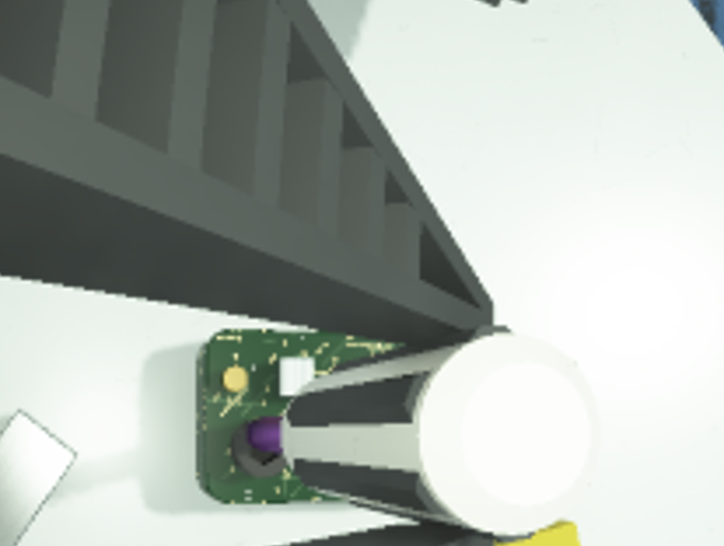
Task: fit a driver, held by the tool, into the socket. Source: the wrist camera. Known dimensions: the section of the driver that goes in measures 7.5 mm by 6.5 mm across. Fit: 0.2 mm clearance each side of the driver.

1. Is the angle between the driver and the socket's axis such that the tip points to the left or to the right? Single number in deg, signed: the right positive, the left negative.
-1
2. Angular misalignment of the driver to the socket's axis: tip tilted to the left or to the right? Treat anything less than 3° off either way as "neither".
neither
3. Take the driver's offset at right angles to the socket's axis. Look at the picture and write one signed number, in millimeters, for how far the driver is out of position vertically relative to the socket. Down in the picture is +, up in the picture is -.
-3.1 mm
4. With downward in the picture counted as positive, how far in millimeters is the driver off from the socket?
-3.1 mm
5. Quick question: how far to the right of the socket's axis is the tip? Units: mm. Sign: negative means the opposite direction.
-1.1
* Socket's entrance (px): (264, 448)
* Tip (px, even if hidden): (260, 434)
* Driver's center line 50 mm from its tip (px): (310, 434)
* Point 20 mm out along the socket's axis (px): (280, 449)
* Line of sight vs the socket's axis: 10°
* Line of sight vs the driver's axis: 10°
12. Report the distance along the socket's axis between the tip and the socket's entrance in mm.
Unclear from nearly end-on: probably 0 to 15 mm. A side view would help.
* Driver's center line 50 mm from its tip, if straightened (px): (307, 434)
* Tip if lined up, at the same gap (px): (265, 448)
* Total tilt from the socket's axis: 1°
